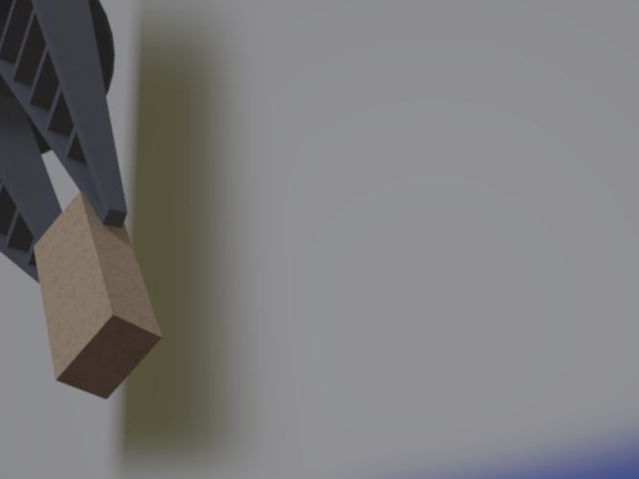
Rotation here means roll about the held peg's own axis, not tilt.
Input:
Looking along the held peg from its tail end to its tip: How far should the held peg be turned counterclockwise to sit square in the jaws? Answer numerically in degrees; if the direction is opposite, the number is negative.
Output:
-17
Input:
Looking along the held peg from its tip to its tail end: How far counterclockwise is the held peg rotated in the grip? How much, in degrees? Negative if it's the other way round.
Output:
-17
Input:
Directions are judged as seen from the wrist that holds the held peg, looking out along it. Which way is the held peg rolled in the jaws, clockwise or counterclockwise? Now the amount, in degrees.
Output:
17° counterclockwise
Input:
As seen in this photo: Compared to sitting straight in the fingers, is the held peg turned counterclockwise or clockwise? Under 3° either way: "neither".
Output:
Clockwise
